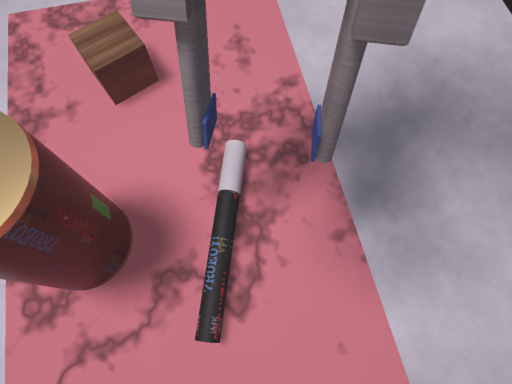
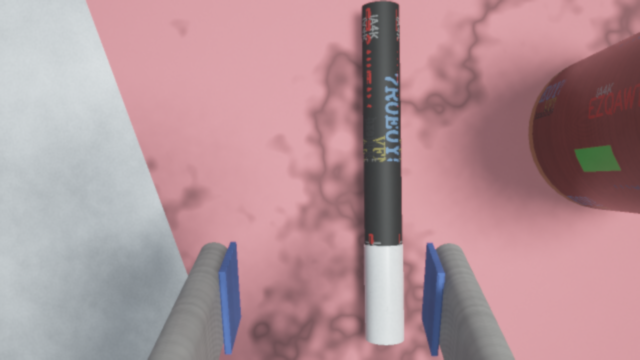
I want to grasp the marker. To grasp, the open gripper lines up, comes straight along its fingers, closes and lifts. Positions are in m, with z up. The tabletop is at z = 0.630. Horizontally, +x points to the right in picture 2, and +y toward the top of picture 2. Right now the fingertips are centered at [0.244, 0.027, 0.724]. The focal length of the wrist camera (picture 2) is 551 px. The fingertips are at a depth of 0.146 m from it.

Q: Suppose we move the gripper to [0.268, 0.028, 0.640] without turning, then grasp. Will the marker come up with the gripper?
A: Yes

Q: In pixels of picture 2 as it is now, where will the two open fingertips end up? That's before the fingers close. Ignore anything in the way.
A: [329, 241] and [447, 241]

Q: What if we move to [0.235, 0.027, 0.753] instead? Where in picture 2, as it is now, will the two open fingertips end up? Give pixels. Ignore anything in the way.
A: [176, 304] and [404, 305]

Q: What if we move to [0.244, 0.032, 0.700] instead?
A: [252, 249] and [410, 250]

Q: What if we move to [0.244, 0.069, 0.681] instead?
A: [260, 135] and [402, 135]

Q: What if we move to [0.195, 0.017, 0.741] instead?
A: [20, 332] and [225, 334]

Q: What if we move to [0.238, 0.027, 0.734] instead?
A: [207, 286] and [404, 287]

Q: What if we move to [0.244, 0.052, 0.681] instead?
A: [260, 182] and [402, 182]

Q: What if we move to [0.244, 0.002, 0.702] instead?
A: [249, 348] and [410, 349]
